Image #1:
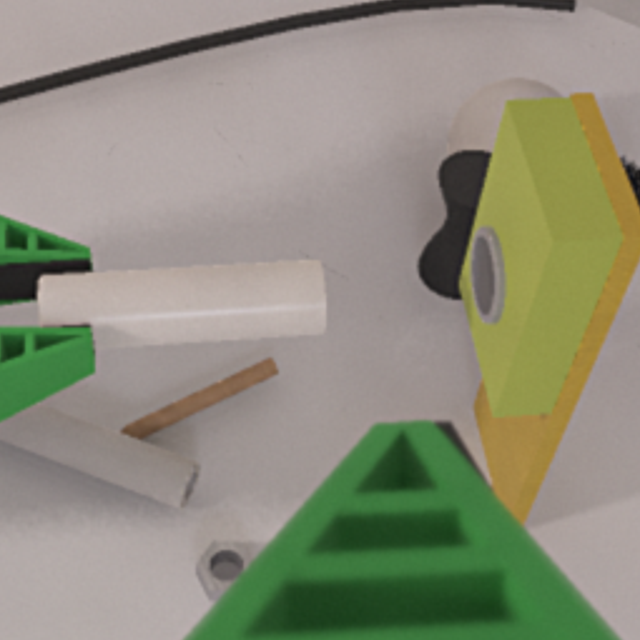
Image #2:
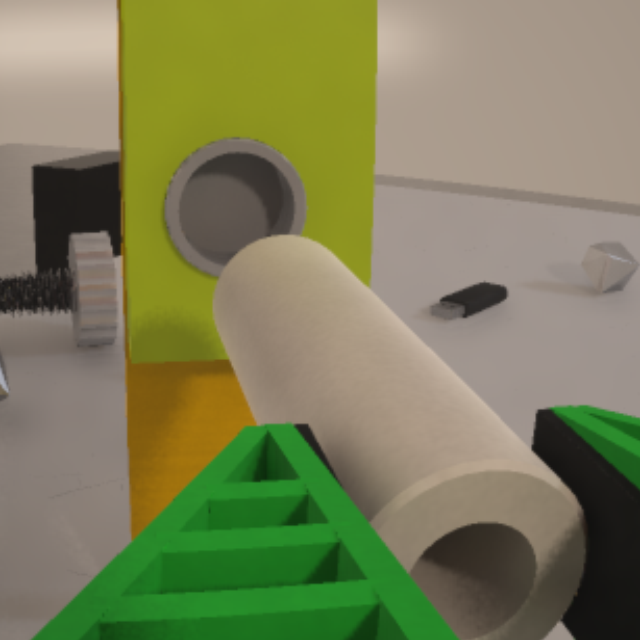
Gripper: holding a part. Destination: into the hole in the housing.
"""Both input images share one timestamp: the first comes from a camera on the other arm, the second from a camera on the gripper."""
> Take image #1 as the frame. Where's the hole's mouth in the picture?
[482, 275]
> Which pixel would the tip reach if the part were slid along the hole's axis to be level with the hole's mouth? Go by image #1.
[479, 286]
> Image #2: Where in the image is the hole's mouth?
[237, 210]
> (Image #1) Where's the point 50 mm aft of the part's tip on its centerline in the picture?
[131, 308]
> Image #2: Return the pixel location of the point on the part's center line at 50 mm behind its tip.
[384, 453]
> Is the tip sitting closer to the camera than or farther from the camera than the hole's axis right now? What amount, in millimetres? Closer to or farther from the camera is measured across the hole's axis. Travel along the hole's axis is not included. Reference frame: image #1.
farther, 4.0 mm
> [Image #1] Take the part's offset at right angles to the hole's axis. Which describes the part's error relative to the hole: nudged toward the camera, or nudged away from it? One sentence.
It's nudged away from the camera.
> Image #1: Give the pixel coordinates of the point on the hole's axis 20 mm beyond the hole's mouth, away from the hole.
[409, 279]
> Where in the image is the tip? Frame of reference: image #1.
[320, 296]
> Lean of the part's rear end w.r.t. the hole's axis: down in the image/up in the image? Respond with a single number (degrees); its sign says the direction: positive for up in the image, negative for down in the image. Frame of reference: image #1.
0.0
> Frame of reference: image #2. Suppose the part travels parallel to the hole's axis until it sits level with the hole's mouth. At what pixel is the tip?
[237, 237]
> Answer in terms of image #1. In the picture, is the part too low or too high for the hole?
It's too low in the picture.
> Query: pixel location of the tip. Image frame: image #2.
[282, 303]
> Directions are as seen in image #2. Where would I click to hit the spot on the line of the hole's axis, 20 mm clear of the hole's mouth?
[255, 233]
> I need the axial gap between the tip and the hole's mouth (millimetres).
43.3 mm
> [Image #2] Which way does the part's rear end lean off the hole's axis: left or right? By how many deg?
0.0 degrees
